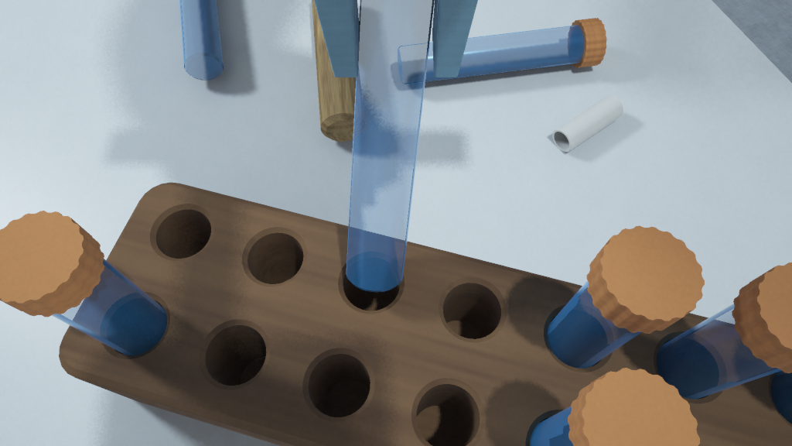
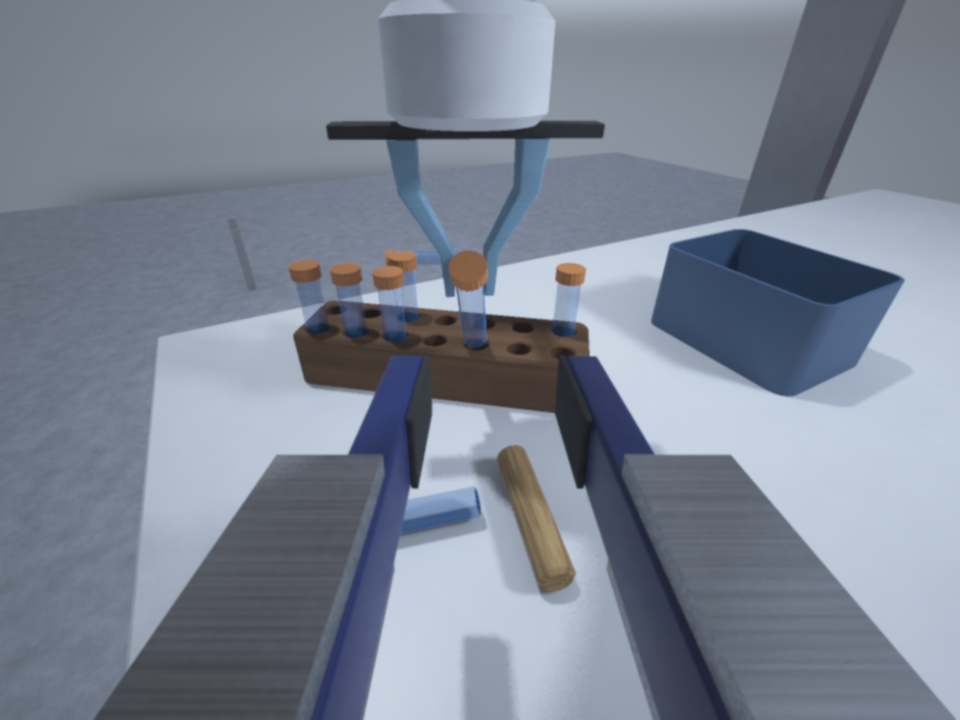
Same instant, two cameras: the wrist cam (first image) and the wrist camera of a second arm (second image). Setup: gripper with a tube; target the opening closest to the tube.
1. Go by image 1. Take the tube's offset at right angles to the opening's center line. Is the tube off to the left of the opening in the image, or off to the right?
It's off to the right.
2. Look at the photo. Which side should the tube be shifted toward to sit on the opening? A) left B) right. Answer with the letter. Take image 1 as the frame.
A
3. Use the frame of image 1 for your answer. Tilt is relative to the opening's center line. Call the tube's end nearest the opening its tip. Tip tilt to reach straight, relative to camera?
33° away from the camera.
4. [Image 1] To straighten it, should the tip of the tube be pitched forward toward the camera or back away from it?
The tip should be pitched back away from the camera.
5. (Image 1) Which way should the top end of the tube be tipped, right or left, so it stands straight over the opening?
It should be tipped left.
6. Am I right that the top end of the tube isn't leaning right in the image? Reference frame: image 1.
No
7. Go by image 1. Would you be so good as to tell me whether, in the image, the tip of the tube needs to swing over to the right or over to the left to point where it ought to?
It needs to swing 9° over to the right.
